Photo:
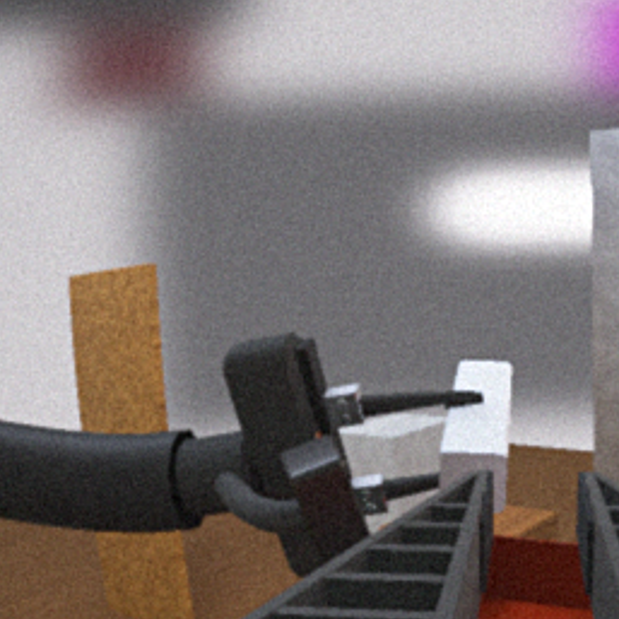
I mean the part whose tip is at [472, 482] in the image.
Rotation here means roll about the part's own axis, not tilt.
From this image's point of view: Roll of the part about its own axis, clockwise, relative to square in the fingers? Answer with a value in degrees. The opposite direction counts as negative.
+12
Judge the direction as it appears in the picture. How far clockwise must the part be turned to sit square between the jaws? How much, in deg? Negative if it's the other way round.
-12
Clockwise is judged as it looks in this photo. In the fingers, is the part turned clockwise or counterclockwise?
clockwise
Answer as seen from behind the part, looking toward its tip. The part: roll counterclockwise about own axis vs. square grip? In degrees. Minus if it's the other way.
+12
